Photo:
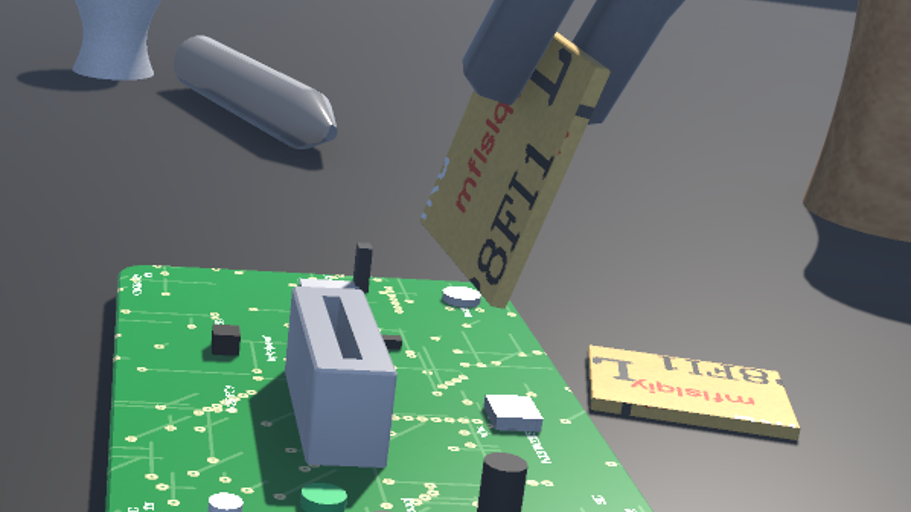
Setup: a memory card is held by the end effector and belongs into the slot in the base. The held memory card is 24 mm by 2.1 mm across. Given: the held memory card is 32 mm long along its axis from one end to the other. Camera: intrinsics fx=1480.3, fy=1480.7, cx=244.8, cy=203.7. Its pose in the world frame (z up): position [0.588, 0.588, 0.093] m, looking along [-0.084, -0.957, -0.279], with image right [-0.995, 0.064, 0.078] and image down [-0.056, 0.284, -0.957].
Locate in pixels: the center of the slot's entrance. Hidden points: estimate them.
(341, 325)

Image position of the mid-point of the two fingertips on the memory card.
(526, 101)

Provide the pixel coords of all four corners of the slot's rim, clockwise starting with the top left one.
(322, 295), (340, 296), (362, 359), (342, 358)

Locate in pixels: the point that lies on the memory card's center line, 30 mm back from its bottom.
(551, 50)

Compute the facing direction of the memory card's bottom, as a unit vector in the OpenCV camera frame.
[-0.33, 0.89, 0.33]

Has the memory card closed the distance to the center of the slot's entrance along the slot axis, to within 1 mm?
No

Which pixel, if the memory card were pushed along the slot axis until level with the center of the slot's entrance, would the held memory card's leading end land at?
(445, 376)

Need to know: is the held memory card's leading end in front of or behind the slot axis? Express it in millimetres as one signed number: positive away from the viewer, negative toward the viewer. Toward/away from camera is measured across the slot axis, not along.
-14

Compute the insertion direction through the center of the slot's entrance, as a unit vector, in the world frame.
[0.00, 0.00, -1.00]

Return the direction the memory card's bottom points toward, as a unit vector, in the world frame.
[0.25, -0.09, -0.97]

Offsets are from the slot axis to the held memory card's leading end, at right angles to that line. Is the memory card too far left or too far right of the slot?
right

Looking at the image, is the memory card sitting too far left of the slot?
No

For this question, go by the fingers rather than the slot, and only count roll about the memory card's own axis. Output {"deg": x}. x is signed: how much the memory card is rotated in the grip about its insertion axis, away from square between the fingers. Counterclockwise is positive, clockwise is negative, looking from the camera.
{"deg": 13.1}

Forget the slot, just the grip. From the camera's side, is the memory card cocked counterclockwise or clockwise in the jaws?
counterclockwise

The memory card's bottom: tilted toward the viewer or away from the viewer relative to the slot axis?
Away

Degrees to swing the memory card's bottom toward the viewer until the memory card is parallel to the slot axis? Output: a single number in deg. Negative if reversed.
2.0

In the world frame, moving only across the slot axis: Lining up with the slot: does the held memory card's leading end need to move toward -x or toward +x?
+x

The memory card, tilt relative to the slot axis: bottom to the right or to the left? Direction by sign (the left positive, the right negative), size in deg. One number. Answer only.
15.0

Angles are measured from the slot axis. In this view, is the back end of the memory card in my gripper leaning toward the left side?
No

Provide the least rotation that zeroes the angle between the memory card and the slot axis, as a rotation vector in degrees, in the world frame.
[5, 14, 0]

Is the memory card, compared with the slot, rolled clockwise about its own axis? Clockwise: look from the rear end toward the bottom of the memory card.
No

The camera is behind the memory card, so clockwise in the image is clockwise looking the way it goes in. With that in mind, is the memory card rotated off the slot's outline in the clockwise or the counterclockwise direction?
It's rotated off in the counterclockwise direction.

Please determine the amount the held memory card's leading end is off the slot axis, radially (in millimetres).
21 mm
